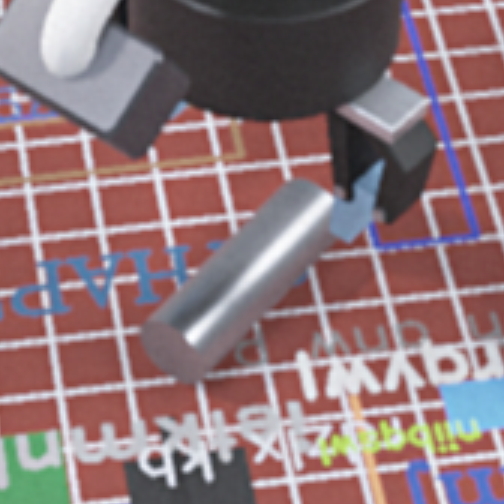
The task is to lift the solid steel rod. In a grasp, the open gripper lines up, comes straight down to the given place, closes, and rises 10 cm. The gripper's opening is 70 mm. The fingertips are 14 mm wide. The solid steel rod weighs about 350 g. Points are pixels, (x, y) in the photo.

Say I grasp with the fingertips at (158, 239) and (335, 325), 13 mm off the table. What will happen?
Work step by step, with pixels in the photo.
Way in: clear.
The fingers overlap it by 14 mm from their tips.
Width at the pads: 27 mm
Once gripped, the pads press on it head-on.
Weight: about 350 g
Center of mass: (243, 279), 0 mm horizontally from the middle of where it's gripped
The pads can hold that.
Answer: It's held firmly, and lifts cleanly.
